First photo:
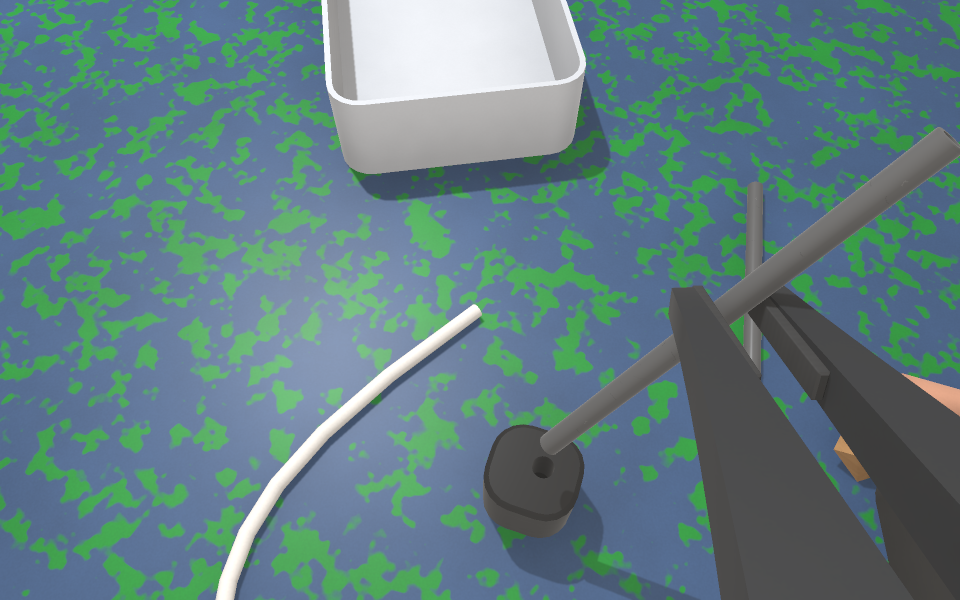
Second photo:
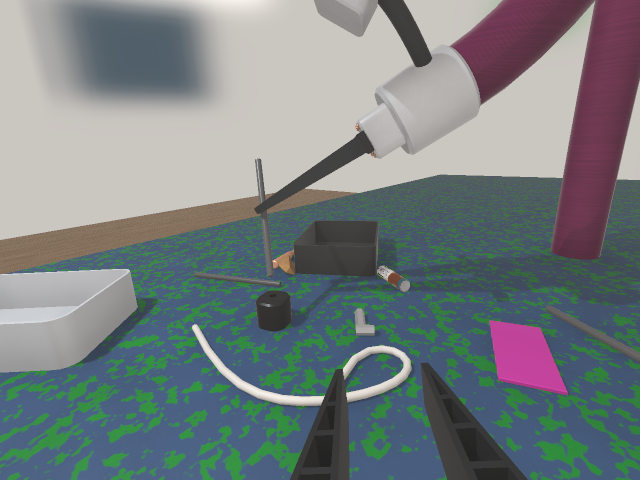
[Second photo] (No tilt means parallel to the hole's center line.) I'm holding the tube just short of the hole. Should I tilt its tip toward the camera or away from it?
Away from the camera.
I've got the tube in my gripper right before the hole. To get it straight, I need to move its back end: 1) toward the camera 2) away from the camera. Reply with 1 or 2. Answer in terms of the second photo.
1
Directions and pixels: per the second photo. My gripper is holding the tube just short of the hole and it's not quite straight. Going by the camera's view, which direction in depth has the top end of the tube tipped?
Away from the camera
